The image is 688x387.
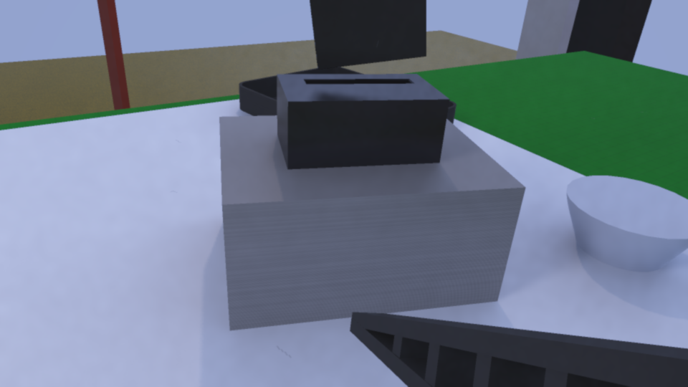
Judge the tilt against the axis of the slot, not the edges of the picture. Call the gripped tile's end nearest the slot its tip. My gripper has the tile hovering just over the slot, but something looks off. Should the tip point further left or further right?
Further left.
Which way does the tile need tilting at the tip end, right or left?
Left
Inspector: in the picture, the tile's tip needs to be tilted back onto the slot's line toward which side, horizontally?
Left
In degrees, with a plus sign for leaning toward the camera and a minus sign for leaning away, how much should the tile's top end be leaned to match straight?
-5°
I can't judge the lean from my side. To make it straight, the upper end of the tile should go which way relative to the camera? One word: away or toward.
away
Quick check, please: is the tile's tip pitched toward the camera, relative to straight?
No
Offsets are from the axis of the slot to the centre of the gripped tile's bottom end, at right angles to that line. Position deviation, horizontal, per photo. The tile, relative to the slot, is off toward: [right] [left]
Right
